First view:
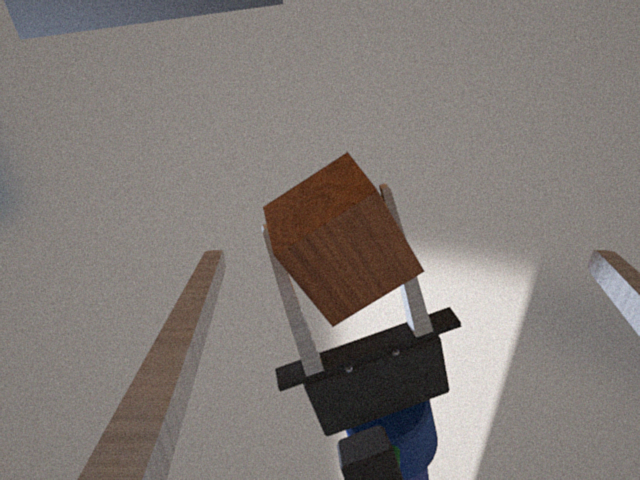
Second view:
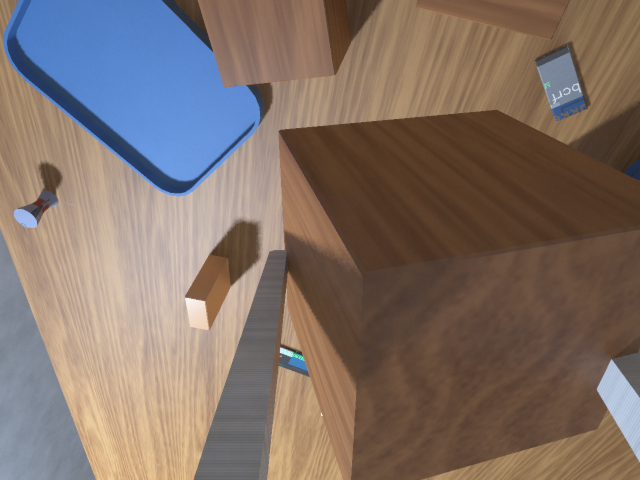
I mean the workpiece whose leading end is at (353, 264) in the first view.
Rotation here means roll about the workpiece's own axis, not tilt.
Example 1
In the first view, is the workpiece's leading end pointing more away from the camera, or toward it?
toward

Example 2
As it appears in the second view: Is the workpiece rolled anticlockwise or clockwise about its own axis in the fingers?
anticlockwise

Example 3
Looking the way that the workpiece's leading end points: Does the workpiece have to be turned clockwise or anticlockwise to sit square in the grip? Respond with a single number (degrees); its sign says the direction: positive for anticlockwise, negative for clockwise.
15.6

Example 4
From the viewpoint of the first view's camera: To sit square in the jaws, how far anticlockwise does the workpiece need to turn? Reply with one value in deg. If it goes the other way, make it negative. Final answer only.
-15.6

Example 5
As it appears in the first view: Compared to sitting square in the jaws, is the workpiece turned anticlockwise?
yes
